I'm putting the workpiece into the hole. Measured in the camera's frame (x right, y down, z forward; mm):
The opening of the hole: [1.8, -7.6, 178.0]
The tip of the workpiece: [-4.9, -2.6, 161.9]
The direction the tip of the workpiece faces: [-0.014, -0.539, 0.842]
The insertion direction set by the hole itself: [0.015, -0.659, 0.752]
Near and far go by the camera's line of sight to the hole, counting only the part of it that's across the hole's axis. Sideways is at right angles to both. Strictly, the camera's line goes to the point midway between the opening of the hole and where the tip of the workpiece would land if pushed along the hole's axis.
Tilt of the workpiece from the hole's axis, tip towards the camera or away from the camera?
Away

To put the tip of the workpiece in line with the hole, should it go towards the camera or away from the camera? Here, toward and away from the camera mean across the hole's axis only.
Away

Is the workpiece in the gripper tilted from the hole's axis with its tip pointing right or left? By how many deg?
Left, 1 degree

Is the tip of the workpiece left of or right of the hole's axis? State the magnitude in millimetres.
Left, 6.6 mm
